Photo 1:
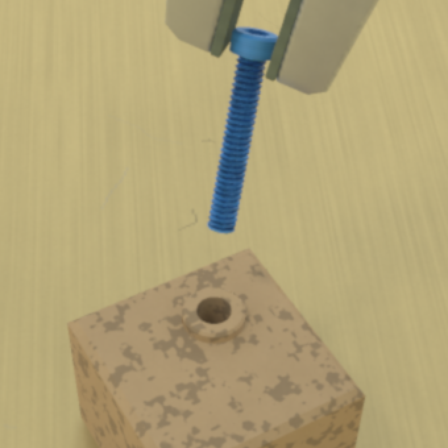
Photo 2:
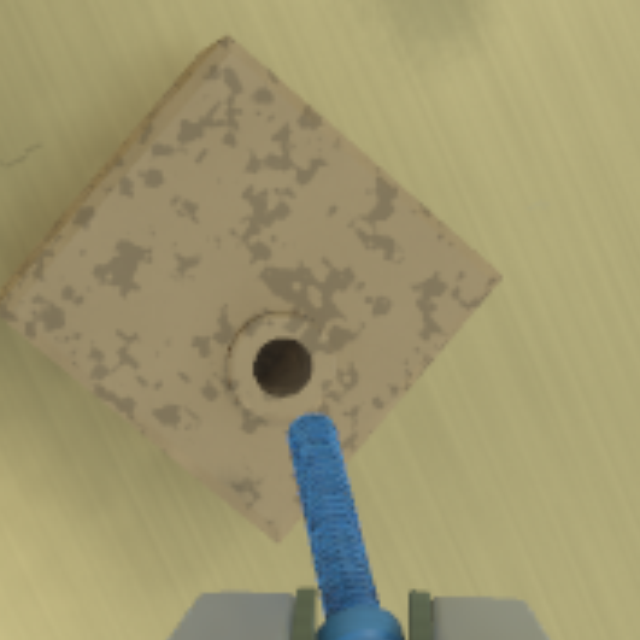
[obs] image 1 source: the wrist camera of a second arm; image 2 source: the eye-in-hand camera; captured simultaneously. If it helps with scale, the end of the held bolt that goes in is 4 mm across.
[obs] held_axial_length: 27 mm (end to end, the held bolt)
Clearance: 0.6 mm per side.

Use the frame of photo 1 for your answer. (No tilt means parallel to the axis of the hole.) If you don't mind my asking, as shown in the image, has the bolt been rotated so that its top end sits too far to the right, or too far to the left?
Its top end sits 9° too far to the right.

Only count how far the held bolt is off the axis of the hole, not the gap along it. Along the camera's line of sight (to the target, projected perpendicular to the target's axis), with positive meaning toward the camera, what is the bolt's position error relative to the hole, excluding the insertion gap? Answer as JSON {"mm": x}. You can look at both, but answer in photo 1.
{"mm": -3.5}

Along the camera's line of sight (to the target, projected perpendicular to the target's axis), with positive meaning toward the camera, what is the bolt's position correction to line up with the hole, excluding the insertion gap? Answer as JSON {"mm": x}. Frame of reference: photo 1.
{"mm": 3.5}

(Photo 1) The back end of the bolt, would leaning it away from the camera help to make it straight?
No

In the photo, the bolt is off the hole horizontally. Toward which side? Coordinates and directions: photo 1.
The right side
